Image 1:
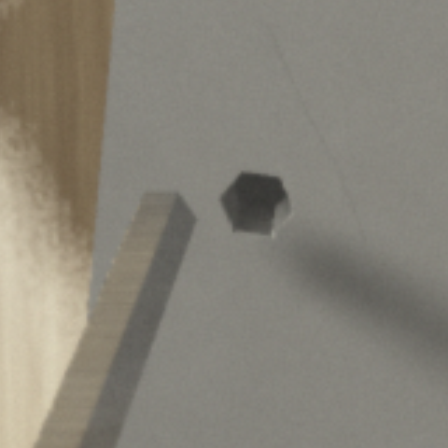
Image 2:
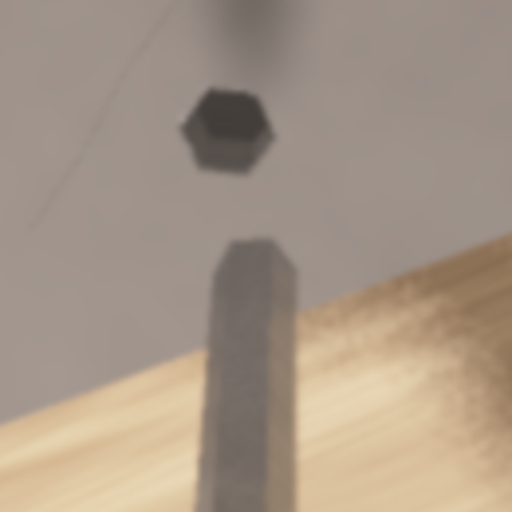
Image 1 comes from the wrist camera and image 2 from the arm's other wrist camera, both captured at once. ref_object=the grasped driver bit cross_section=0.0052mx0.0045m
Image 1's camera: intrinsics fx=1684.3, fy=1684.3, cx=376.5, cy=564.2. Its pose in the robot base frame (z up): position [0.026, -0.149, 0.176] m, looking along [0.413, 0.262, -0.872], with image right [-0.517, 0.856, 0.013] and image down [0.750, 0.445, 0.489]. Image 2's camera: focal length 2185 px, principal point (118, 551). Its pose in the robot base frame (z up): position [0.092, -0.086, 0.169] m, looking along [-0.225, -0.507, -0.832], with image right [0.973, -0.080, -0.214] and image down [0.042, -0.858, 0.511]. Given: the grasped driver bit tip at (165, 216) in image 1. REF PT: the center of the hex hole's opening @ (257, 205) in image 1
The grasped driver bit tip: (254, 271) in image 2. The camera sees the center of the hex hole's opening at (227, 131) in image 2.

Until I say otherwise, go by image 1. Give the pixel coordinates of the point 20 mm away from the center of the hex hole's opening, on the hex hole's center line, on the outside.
(240, 312)

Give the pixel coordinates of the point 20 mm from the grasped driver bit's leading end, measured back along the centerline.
(116, 339)

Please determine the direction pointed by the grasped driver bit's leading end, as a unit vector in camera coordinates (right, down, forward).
[0.07, -0.59, 0.80]

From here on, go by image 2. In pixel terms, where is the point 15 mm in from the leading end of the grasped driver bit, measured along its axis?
(250, 380)

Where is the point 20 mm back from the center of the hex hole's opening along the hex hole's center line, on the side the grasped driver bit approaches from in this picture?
(196, 246)

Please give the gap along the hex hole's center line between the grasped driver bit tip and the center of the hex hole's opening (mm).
6.8 mm

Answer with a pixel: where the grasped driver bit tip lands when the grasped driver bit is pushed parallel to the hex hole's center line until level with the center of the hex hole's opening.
(263, 231)

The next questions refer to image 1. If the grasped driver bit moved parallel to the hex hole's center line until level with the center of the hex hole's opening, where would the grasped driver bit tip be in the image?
(173, 183)

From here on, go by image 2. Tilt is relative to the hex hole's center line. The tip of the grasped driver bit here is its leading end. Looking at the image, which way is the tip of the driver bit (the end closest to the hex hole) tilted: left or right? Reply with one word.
left

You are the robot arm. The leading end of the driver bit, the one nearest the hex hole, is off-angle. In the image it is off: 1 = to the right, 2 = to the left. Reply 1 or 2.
2

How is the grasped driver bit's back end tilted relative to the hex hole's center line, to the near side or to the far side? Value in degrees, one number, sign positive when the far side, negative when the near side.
+1

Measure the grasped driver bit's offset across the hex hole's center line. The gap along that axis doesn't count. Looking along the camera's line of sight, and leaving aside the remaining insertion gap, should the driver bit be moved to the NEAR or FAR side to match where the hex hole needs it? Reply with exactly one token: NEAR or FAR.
NEAR

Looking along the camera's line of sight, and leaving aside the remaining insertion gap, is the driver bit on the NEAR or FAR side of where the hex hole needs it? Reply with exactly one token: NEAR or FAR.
FAR

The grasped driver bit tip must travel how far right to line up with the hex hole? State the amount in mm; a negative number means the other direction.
-3.7

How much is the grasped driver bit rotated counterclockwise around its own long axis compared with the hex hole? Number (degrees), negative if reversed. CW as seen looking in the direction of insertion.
+11

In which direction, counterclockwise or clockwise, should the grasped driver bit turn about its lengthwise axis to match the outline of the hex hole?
Clockwise
